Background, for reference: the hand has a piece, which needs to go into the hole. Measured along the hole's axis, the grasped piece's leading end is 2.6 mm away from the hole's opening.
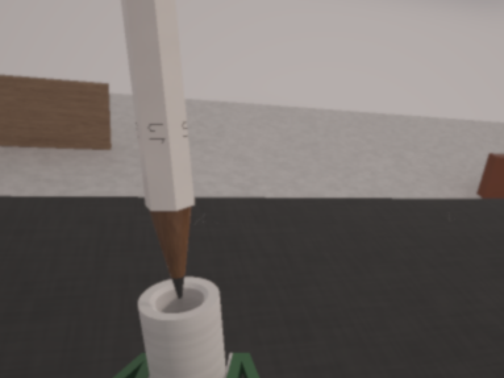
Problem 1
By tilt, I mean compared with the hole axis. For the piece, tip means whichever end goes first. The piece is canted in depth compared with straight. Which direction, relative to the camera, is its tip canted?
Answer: Toward the camera
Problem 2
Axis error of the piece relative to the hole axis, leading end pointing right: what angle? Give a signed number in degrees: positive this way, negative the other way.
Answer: -1
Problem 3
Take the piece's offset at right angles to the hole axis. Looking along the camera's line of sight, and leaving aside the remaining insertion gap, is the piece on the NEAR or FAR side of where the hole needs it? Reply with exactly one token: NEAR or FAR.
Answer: NEAR
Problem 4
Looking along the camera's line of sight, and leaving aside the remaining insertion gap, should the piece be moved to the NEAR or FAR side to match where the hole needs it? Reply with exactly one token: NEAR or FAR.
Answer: FAR
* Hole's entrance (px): [179, 297]
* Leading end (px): [180, 297]
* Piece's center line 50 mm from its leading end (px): [155, 66]
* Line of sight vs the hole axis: 58 degrees
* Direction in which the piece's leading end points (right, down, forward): [0.01, 0.96, 0.28]
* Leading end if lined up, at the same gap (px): [178, 287]
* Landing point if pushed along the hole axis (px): [181, 307]
